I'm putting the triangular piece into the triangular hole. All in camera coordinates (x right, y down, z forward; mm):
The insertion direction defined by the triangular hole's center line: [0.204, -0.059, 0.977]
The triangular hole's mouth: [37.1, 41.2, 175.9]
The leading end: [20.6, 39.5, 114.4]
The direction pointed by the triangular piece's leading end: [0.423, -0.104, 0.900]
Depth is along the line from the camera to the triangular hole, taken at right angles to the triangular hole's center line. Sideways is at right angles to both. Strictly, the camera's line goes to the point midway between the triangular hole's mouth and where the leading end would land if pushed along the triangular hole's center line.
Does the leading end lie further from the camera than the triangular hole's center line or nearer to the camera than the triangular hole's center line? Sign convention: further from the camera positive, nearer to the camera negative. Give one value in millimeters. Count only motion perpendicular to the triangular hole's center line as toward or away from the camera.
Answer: -5
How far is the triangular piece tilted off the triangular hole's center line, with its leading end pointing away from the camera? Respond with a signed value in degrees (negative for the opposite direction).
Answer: -3
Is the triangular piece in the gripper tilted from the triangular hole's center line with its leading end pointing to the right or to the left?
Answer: Right
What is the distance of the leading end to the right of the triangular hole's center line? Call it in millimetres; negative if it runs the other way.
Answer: -4
